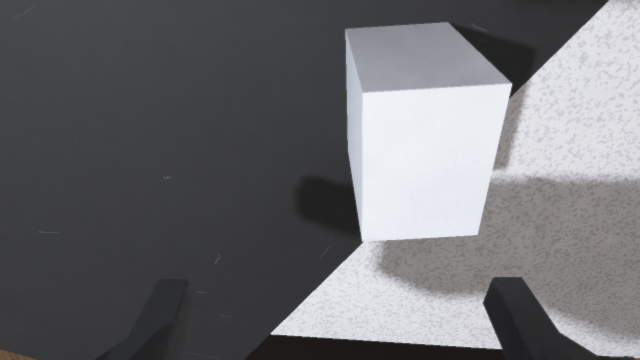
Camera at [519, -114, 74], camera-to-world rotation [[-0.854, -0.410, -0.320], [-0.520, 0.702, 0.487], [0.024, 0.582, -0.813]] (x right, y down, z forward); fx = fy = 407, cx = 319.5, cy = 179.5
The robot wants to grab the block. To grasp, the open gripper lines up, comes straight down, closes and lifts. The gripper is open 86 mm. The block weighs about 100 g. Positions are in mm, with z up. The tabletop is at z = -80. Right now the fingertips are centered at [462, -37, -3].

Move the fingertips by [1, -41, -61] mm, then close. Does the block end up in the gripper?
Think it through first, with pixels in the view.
Open fingertips: [271, 89] and [507, 91]
Their height above the table: 16 mm
Way in: clear.
The fingers overlap it by 42 mm from their tips.
Width at the pads: 38 mm
Once gripped, the pads press on it about 5° from head-on.
Weight: about 100 g
Center of mass: [407, 125], 7 mm horizontally from the middle of where it's gripped
The pads can hold that.
Answer: Yes

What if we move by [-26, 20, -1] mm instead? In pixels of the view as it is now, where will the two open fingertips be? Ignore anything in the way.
[245, 350] and [500, 347]
